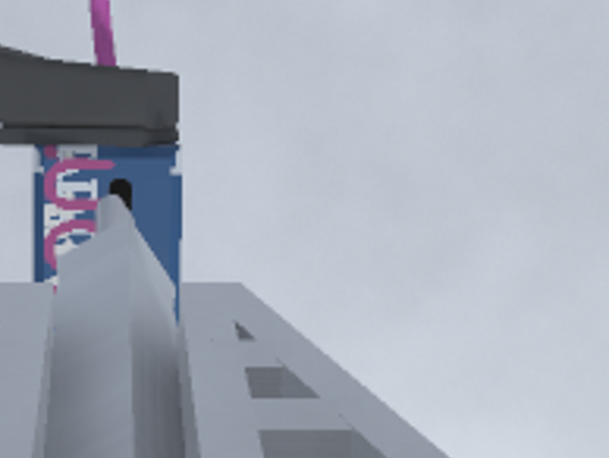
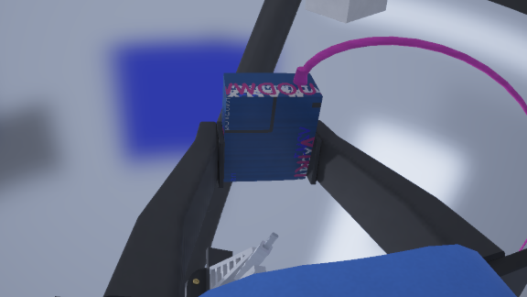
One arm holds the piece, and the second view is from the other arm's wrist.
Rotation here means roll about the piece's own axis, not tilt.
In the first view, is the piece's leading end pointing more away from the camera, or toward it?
Away
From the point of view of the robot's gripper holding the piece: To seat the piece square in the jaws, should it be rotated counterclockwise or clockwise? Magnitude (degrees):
Clockwise, 31°
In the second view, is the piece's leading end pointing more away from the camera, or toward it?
Toward
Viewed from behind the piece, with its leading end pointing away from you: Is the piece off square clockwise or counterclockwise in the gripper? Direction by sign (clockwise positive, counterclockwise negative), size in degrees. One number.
-31
